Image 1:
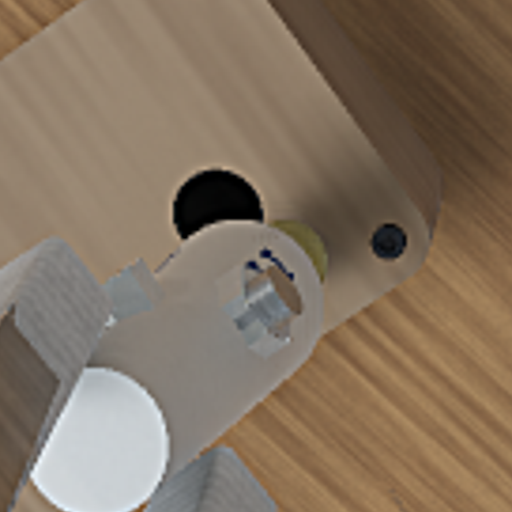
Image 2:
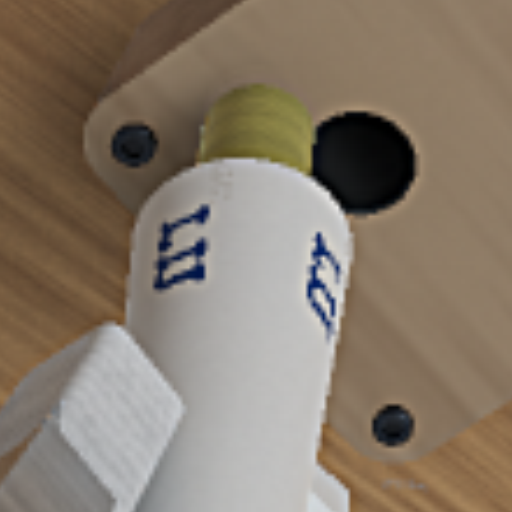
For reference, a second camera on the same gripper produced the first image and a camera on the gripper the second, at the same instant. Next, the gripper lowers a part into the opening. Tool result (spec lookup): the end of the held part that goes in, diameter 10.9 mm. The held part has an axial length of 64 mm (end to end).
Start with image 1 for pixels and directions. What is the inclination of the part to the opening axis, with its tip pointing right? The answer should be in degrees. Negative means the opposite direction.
3
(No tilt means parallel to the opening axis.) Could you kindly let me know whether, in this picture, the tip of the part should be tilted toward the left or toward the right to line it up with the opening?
The tip should be tilted toward the left.
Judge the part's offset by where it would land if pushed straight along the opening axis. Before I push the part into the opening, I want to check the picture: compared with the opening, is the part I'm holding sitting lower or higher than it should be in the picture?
lower
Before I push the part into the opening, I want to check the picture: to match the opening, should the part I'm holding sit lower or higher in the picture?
higher
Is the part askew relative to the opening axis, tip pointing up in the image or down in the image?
Down
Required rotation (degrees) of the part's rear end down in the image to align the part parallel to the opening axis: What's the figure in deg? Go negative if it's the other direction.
7
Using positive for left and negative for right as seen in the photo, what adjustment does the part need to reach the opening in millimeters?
+9.4 mm
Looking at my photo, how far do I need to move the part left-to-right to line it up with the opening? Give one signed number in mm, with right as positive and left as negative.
-9.4 mm
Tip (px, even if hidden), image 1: (287, 261)
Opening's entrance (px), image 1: (217, 213)
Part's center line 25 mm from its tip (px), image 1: (230, 315)
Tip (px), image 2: (259, 128)
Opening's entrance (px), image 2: (358, 164)
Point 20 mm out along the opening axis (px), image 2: (338, 260)
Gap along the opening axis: 2.2 mm
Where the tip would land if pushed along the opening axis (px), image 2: (262, 119)
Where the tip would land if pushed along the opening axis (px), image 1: (290, 255)
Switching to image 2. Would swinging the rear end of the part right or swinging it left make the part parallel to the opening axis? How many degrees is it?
5 degrees left
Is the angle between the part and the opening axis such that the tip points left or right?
Left
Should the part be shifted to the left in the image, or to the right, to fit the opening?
It should be shifted to the right.
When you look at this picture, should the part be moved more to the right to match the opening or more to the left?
right
